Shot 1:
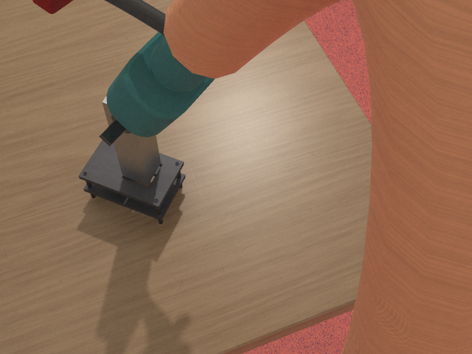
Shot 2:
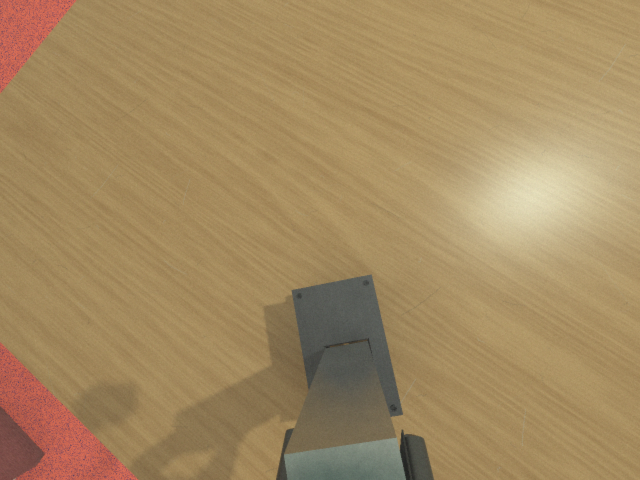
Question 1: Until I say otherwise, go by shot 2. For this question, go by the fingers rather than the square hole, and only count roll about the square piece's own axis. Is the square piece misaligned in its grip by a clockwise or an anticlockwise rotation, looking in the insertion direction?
Anticlockwise
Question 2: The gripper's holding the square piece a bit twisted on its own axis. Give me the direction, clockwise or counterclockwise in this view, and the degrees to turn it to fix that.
Clockwise, 11°
